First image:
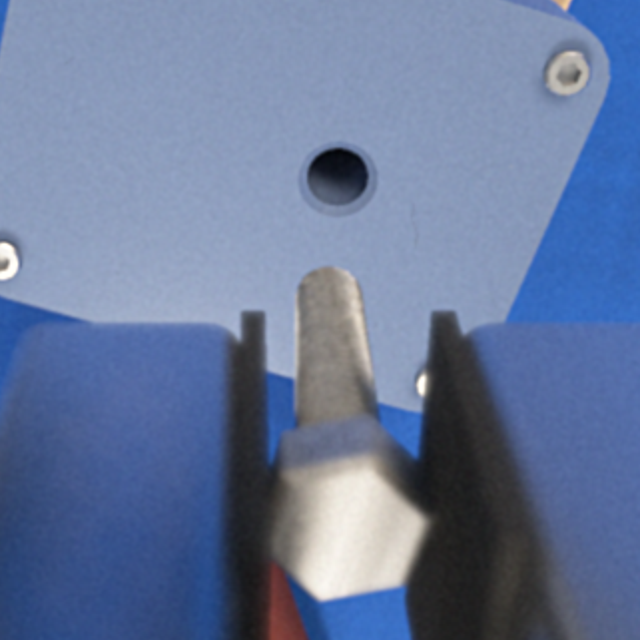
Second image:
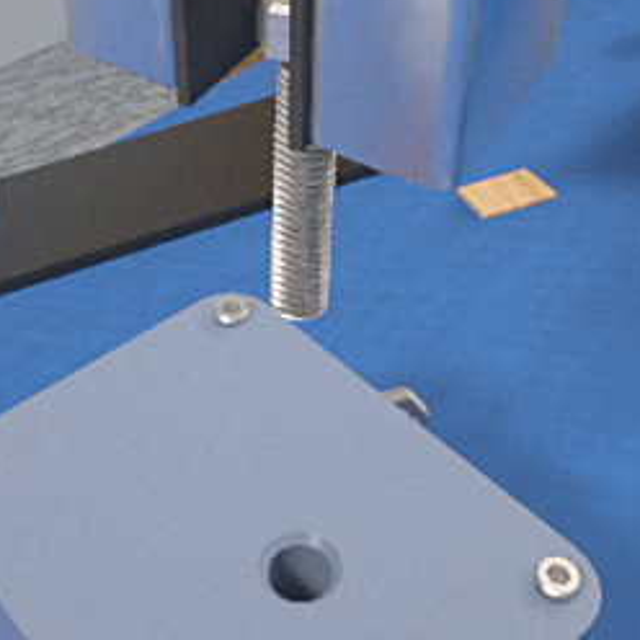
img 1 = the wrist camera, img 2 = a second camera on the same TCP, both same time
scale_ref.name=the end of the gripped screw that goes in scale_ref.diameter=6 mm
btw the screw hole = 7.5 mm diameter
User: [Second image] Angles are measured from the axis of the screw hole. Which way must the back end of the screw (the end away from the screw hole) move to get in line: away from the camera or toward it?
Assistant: Toward it

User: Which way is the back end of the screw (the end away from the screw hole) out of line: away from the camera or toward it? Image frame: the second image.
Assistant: Away from the camera
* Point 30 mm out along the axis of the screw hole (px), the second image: (304, 373)
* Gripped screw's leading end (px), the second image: (298, 303)
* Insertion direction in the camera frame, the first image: [0.04, -0.40, 0.91]
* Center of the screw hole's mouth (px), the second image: (300, 567)
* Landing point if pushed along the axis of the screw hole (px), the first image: (319, 162)
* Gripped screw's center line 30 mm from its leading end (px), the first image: (342, 485)
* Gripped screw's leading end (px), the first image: (328, 295)
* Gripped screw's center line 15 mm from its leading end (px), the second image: (303, 180)
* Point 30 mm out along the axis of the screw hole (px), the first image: (349, 286)
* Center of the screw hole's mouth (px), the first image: (337, 180)
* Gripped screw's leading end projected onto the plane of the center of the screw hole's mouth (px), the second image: (293, 543)

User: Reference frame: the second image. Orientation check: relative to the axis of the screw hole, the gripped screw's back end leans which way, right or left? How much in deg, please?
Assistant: Right, 1°

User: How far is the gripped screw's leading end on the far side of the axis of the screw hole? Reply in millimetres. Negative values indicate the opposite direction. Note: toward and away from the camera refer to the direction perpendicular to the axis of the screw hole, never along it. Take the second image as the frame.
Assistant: 3.0

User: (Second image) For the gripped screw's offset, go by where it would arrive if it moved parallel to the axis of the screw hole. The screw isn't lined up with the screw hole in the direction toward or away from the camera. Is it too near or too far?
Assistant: Too far
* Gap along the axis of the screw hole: 36.7 mm
